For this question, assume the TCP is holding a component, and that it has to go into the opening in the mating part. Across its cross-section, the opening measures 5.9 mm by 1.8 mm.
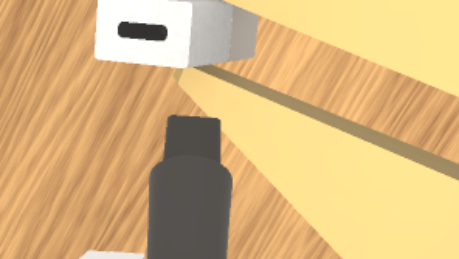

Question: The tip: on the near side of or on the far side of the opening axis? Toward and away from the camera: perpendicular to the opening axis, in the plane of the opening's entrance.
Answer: near side
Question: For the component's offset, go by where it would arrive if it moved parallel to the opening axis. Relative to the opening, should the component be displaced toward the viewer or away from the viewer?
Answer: Away from the viewer
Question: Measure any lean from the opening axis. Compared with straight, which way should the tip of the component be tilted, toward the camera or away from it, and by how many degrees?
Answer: Toward the camera, 15.7°
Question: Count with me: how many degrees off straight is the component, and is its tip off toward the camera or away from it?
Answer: 15.7 degrees, away from the camera.
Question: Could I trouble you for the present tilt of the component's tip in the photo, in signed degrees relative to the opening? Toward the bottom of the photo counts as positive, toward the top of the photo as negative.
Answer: -22.2°
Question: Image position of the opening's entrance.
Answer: (142,31)
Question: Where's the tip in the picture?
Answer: (194,122)
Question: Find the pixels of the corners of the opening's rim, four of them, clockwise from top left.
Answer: (118,21), (167,25), (166,41), (117,37)
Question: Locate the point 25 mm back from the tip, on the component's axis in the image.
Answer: (187,249)
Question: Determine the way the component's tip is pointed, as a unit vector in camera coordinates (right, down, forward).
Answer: [0.09, -0.49, 0.87]
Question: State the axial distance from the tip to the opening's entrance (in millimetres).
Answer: 5.1 mm
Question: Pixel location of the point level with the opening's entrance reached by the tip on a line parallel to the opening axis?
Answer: (210,117)
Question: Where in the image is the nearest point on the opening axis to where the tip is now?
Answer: (123,32)
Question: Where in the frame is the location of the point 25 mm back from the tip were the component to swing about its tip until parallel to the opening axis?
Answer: (89,150)
